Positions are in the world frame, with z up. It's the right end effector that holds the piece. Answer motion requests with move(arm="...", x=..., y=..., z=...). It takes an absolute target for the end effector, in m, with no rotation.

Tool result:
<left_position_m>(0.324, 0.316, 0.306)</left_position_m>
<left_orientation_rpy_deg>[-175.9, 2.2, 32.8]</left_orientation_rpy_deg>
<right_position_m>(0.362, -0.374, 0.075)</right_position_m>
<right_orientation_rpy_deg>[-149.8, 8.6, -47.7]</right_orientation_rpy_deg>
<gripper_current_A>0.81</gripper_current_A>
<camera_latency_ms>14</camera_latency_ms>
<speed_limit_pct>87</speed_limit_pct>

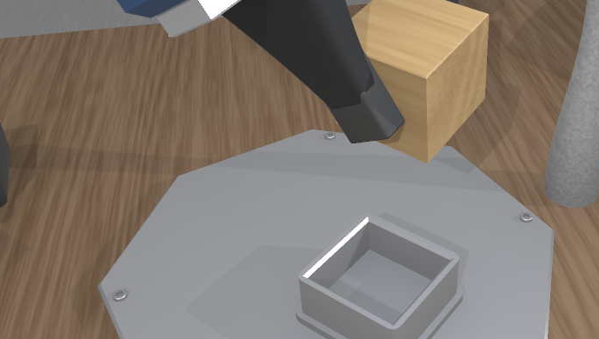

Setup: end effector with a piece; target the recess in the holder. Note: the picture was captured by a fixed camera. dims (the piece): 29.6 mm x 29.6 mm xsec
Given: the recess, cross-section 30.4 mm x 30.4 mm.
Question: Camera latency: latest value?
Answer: 14 ms
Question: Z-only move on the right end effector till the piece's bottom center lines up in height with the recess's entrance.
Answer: move(arm="right", x=0.362, y=-0.374, z=0.030)
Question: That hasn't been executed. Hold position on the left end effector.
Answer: move(arm="left", x=0.324, y=0.316, z=0.306)
